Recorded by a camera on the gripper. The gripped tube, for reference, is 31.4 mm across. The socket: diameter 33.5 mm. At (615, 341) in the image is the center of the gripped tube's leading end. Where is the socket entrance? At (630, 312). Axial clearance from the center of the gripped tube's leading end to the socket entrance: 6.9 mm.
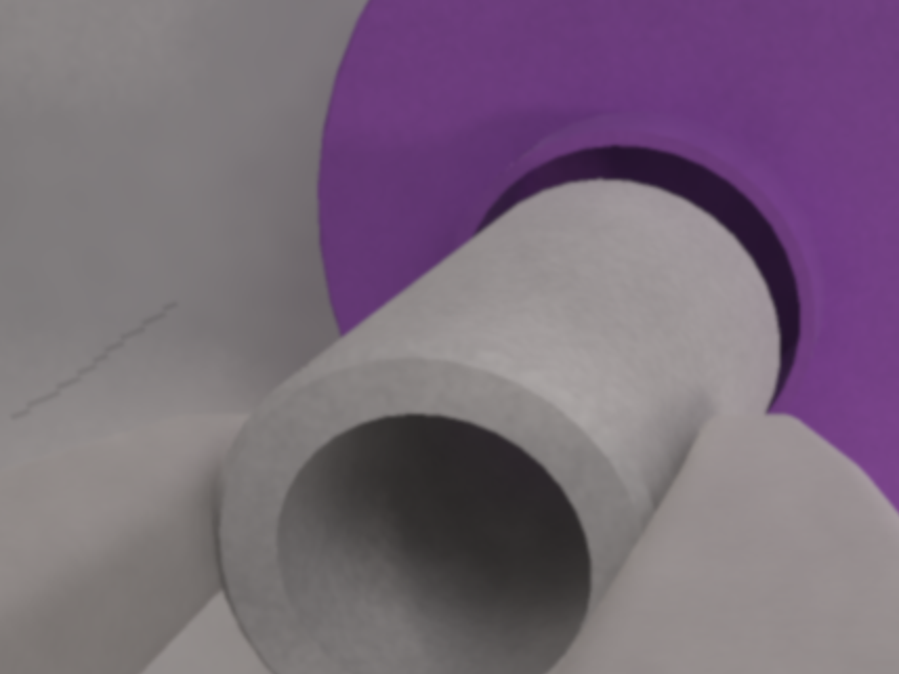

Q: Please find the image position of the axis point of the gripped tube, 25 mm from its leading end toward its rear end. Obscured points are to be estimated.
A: (542, 431)
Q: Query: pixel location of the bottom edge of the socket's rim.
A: (640, 471)
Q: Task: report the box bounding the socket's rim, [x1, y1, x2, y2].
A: [460, 145, 800, 471]
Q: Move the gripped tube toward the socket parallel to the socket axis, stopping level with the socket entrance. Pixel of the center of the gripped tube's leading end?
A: (629, 320)
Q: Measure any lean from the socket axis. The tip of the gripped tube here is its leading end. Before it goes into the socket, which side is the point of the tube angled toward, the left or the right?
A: It's angled toward the right.
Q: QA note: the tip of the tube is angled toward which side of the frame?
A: Right
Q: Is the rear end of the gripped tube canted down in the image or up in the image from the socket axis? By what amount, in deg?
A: 0°
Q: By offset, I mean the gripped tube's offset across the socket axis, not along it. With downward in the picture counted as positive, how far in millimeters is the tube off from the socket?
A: +0.8 mm
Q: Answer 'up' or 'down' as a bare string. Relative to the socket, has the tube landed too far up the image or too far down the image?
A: down
